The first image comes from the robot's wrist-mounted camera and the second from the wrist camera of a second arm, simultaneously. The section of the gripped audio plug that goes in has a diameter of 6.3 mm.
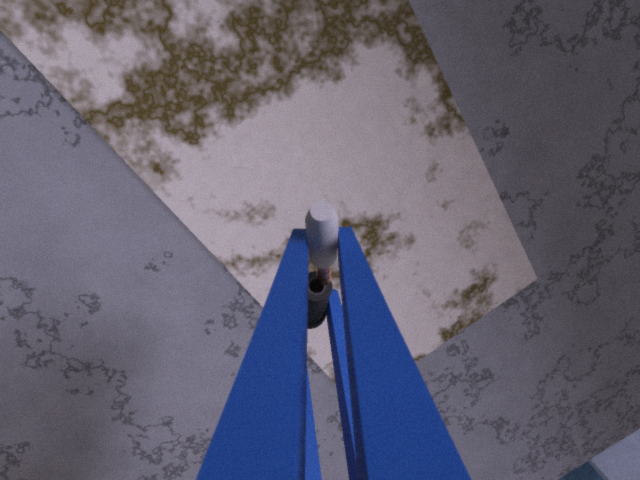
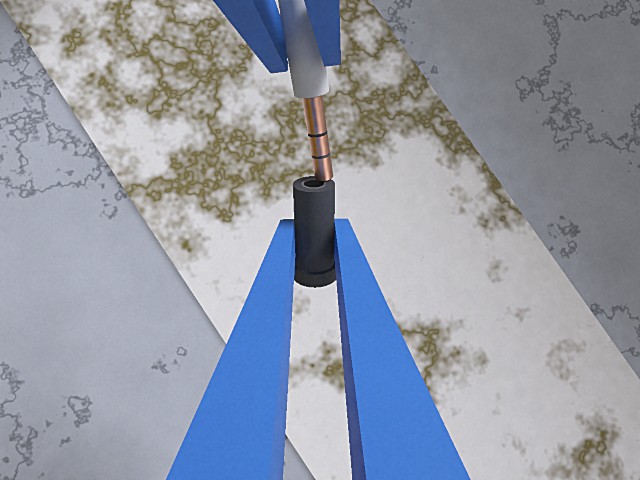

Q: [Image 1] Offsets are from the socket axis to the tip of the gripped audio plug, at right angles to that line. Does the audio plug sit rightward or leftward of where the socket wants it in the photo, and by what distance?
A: Rightward, 2.4 mm
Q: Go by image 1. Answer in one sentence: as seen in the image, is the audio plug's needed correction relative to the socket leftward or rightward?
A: Its needed correction is leftward.
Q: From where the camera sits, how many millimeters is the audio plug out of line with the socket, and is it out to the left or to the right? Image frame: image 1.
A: 2.4 mm, to the right
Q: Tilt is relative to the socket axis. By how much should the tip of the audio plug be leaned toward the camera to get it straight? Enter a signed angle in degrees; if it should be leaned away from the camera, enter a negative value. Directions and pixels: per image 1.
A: 6°
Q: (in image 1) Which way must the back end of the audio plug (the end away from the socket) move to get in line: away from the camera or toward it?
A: Away from the camera
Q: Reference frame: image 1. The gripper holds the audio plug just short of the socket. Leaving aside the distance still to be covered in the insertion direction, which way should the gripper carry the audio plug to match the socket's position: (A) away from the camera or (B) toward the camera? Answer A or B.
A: B
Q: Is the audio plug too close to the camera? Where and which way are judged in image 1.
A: No.
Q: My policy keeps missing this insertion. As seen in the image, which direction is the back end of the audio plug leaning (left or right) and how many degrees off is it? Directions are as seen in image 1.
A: Left, 6 degrees
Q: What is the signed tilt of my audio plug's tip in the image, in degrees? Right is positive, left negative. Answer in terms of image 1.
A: 6°
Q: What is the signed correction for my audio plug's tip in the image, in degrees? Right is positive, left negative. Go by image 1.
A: -6°
